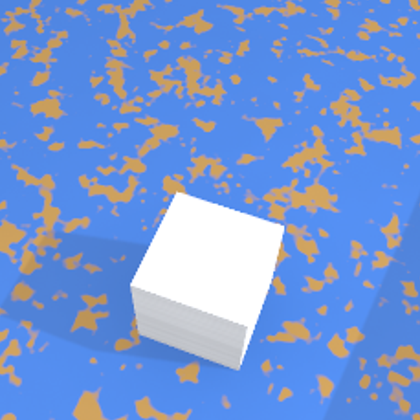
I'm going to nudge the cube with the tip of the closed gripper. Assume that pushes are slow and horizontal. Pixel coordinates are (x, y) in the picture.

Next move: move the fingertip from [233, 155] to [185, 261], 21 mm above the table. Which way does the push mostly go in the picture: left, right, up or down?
down

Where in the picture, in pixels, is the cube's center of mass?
[208, 282]

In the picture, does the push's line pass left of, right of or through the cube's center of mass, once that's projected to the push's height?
Left of it

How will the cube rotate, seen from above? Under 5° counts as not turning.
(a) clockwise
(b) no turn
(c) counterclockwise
c
